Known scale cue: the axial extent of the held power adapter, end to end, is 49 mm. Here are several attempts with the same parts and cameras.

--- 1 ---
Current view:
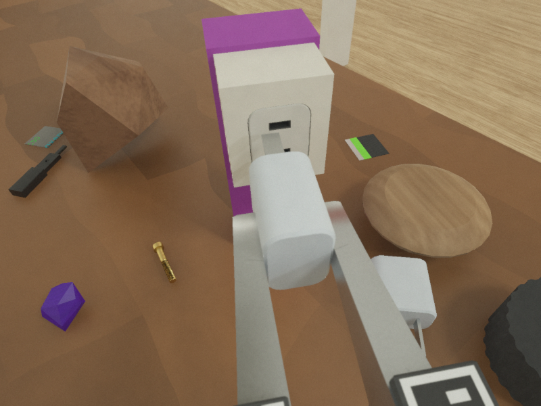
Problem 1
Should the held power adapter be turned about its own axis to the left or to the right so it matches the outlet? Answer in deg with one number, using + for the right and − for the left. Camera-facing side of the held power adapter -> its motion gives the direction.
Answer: 0
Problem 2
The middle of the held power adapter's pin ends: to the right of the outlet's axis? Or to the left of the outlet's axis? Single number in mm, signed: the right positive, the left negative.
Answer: -4.4
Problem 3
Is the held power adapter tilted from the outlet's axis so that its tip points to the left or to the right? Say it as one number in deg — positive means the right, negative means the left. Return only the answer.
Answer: +2
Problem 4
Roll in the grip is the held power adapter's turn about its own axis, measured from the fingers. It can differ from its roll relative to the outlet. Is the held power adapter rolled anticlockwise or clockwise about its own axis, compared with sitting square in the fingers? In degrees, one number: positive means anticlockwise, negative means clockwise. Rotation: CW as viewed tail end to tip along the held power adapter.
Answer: 0
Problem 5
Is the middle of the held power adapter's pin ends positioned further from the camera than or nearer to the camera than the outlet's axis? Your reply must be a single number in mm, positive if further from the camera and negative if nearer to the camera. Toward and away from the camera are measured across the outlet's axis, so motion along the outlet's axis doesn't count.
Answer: -1.7
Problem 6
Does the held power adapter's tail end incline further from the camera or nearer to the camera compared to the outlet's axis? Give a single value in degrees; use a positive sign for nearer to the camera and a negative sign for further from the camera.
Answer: -3
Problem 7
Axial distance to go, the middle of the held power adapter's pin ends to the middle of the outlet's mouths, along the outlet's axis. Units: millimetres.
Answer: 5.1 mm

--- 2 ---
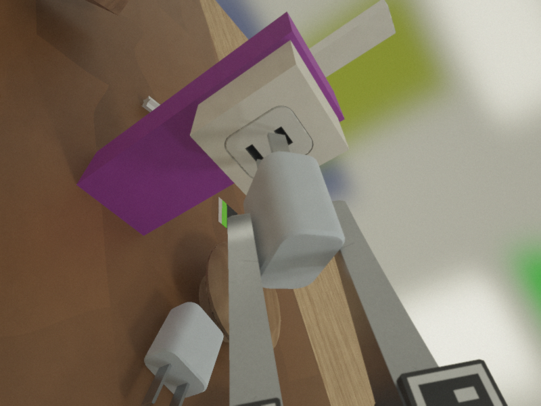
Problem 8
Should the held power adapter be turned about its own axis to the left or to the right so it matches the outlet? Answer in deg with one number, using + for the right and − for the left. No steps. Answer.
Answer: +37
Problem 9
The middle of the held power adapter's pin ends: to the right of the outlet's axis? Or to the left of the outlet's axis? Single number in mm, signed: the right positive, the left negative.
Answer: +0.3
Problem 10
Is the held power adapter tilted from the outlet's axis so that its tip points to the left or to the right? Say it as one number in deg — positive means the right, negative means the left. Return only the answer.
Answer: -7
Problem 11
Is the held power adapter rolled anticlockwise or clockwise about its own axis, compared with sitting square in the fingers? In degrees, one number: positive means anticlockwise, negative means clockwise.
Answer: -21
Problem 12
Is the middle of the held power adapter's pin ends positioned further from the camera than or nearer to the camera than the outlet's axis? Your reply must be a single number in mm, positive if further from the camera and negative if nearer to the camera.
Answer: -0.2
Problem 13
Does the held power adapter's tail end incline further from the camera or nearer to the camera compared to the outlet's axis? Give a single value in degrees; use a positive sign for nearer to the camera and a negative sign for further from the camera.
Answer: -10
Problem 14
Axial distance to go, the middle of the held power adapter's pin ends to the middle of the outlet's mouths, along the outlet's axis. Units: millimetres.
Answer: 2.4 mm

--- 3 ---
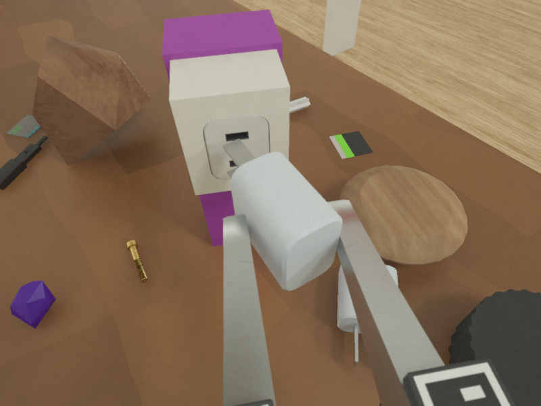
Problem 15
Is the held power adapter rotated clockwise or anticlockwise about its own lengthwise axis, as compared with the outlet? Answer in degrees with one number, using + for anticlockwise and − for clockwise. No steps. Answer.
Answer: 0
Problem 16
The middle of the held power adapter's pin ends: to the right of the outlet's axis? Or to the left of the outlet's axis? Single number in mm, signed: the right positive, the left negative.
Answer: -2.6
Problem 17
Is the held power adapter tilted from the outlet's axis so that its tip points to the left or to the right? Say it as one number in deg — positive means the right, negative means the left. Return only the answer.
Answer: -22
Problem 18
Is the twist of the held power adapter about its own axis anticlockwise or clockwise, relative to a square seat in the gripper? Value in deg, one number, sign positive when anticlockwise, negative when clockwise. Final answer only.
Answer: 0
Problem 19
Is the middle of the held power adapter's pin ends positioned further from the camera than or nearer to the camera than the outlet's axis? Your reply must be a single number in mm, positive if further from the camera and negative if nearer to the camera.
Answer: -1.3
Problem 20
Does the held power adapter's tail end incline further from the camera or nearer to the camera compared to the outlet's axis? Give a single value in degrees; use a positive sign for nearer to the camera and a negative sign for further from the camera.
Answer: -1
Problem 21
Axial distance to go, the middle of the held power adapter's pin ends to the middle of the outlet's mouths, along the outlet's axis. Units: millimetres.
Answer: 4.4 mm

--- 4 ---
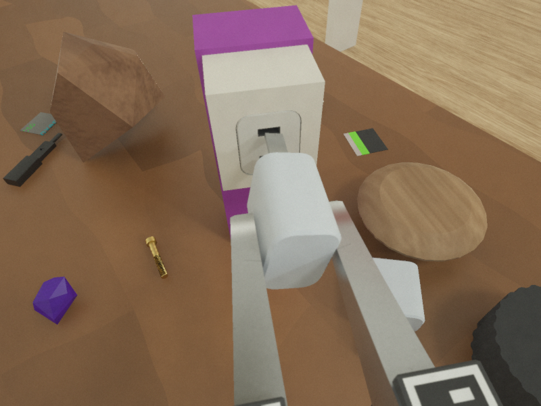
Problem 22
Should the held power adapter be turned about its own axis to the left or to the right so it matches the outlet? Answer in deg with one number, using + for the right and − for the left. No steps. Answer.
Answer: -12
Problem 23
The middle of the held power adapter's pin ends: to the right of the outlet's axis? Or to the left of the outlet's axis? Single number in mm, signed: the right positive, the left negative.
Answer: -0.1
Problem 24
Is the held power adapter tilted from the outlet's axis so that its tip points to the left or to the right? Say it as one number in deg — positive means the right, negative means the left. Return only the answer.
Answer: 0
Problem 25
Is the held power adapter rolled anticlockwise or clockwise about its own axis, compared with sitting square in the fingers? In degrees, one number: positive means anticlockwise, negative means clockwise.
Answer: -12
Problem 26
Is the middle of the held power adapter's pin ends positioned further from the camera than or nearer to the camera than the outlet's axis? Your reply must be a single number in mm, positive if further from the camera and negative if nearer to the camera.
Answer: -0.3
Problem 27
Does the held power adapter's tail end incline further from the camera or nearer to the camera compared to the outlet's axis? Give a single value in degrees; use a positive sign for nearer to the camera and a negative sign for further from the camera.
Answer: 0
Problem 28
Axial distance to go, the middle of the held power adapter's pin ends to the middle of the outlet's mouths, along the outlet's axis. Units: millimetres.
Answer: 2.0 mm

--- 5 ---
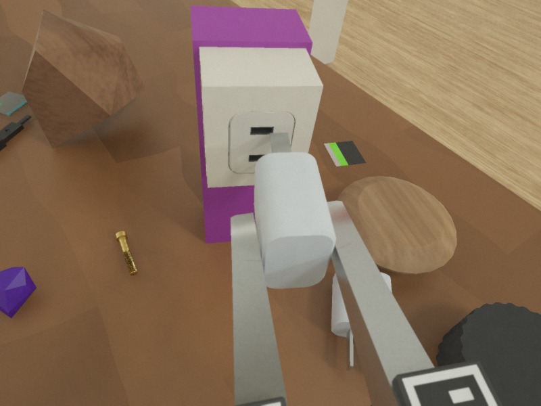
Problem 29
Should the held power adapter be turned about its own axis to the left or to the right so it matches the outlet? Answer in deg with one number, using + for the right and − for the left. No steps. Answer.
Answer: +3
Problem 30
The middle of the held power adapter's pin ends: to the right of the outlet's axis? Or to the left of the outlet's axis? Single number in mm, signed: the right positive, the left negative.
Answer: +5.7
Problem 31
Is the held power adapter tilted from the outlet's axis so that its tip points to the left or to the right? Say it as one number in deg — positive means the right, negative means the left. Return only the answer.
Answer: +4
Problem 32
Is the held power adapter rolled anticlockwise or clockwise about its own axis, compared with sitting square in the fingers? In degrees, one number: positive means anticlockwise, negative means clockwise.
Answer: -4
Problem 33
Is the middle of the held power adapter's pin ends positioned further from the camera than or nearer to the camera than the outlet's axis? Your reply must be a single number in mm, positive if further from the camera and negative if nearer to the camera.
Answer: +2.2
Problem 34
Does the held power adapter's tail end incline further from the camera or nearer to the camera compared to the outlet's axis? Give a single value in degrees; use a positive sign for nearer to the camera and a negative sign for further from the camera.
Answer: +1
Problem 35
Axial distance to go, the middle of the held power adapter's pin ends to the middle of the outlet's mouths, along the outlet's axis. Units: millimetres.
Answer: 1.3 mm

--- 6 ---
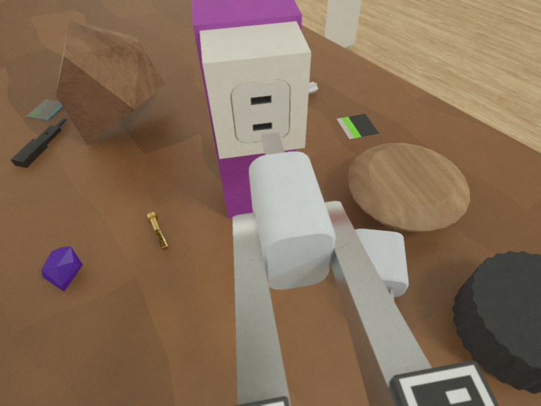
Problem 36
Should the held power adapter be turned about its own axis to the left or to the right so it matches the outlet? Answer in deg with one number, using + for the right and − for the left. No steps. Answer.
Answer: 0
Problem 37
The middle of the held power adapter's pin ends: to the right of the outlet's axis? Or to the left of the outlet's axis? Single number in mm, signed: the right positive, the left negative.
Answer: 0.0
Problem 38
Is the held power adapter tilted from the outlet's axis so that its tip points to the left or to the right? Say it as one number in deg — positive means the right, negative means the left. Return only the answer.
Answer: 0
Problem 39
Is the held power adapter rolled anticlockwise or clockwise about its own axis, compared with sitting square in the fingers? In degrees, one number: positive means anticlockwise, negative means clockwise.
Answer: 0
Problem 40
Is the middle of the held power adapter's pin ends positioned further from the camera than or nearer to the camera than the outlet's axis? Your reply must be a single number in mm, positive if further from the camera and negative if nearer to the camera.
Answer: 0.0
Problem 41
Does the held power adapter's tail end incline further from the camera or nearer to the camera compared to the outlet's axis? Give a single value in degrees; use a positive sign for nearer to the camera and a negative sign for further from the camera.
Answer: 0
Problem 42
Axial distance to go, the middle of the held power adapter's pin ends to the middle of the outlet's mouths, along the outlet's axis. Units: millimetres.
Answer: 20.9 mm

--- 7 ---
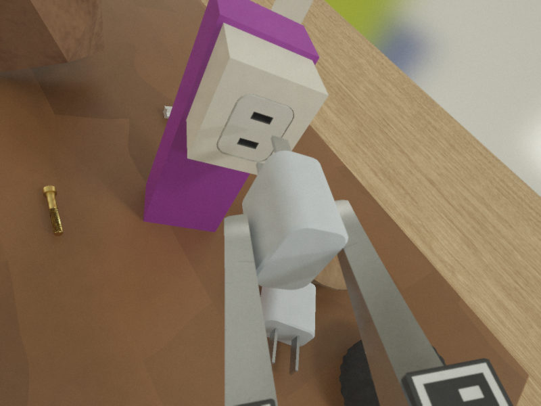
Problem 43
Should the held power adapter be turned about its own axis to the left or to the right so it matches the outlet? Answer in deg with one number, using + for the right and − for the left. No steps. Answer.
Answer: 0
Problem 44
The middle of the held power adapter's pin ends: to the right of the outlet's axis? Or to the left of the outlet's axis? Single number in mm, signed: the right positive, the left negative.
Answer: +4.3
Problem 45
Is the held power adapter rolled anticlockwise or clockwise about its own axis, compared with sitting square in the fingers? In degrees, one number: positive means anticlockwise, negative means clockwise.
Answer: -28
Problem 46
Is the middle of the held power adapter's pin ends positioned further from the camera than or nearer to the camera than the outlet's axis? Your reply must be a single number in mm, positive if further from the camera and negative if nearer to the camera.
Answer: +2.6
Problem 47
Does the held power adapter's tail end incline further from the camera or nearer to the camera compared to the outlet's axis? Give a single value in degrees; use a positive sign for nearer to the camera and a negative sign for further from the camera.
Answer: +3
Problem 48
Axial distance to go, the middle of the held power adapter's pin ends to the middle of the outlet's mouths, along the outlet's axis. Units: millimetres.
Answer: 10.5 mm

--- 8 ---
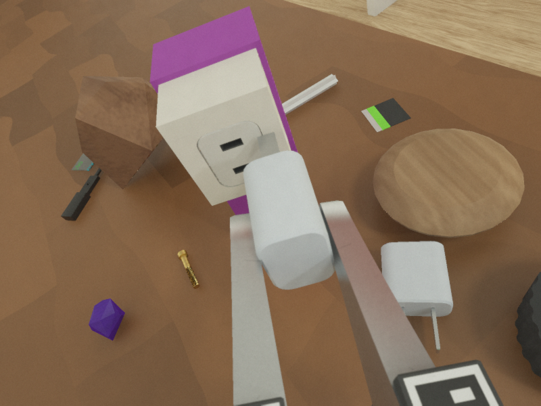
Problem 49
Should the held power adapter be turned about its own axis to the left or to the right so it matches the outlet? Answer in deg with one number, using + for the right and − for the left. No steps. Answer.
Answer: -2
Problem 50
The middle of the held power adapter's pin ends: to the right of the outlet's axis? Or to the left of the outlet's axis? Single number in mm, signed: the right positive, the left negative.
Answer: +12.3
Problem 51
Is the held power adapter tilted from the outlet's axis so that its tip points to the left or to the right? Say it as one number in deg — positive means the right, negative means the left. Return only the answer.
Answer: 0
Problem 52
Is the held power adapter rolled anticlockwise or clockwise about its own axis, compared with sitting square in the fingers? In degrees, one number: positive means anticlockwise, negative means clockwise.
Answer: +13
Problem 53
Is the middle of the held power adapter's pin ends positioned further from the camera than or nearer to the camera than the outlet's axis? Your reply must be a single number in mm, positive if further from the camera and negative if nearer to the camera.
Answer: -2.2
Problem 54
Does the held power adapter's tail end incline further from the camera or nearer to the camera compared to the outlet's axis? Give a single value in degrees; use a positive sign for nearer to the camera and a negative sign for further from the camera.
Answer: 0
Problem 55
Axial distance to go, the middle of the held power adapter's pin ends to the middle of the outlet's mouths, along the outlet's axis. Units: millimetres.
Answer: 1.3 mm
